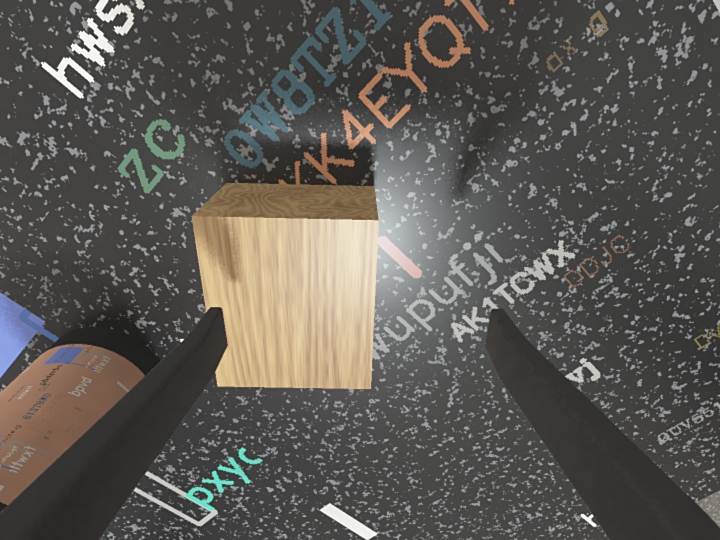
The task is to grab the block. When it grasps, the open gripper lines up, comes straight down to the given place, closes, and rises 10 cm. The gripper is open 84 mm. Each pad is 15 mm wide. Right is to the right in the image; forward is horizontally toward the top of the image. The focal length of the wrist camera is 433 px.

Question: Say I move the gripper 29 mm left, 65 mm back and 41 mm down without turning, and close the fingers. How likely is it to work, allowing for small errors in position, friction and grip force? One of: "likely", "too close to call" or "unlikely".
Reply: unlikely
